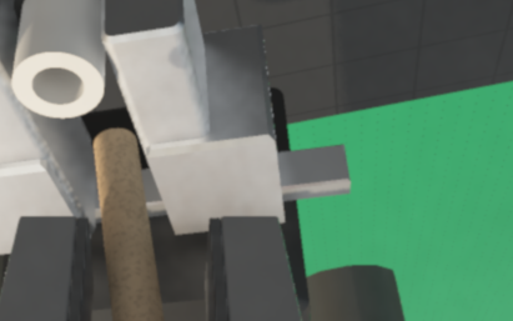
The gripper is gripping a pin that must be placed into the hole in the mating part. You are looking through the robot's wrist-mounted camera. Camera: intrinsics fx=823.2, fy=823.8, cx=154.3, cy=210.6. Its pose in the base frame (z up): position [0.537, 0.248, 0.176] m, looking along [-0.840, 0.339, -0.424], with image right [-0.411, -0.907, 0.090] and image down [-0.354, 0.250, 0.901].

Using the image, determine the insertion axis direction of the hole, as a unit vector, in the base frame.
[-0.21, 0.00, -0.98]
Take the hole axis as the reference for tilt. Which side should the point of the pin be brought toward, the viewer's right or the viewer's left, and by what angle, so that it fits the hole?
The viewer's right, 7°
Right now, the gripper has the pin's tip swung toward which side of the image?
Left
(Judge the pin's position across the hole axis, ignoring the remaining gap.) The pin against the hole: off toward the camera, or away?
away
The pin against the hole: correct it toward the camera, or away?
toward the camera
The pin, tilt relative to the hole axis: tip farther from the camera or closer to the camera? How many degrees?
Farther, 4 degrees
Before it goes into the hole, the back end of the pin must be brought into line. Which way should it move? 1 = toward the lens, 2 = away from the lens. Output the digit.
2
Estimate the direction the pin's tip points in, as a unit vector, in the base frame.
[-0.20, 0.13, -0.97]
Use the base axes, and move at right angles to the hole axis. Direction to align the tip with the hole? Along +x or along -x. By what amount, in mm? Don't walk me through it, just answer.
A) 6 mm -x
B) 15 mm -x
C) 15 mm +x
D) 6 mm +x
D
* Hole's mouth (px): (58, 86)
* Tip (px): (114, 139)
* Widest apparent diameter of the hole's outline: 53 px
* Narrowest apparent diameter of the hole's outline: 37 px
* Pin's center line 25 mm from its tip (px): (132, 275)
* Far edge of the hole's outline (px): (57, 104)
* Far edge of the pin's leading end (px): (113, 150)
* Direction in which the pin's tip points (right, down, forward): [-0.12, -0.77, 0.63]
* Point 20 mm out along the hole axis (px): (48, 188)
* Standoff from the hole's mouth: 9 mm
